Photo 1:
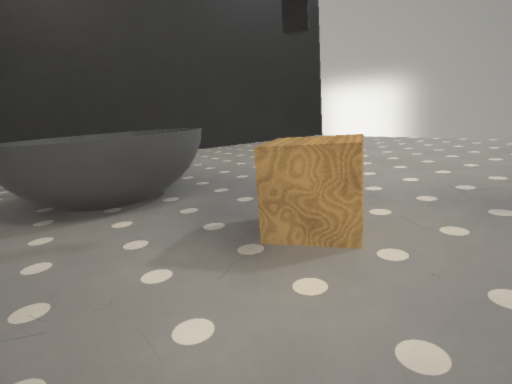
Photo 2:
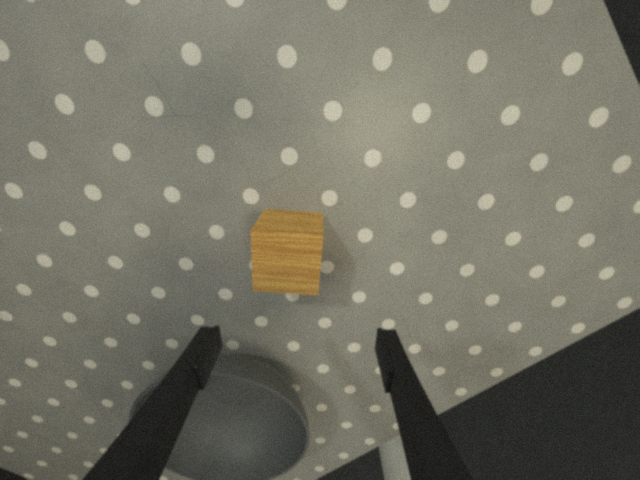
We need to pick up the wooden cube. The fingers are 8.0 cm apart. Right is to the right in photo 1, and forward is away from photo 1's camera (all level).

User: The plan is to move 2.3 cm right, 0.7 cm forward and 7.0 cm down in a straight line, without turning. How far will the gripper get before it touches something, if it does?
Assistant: All the way
